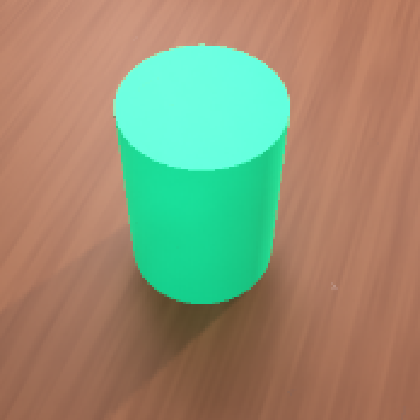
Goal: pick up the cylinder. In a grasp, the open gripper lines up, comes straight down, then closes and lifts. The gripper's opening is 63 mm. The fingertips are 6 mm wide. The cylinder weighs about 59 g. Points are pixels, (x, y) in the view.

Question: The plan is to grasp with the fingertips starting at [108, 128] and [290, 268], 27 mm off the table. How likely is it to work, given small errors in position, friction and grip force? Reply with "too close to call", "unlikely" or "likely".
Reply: likely
